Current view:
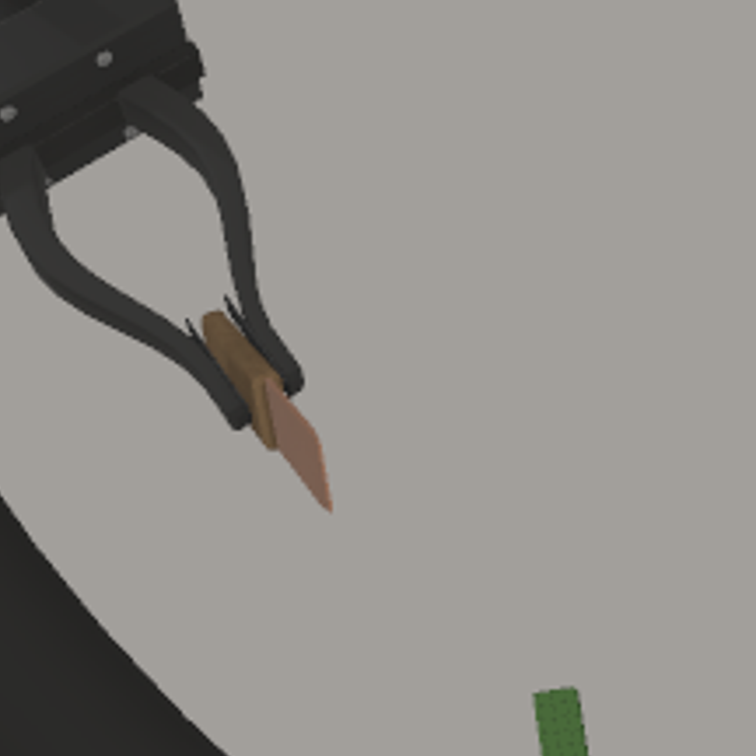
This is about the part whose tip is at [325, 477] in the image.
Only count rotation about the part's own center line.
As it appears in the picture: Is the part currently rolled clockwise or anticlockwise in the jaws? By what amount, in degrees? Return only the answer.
18° clockwise
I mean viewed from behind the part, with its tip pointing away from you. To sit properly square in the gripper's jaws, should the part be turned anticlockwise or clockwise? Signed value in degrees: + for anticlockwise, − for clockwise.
-18
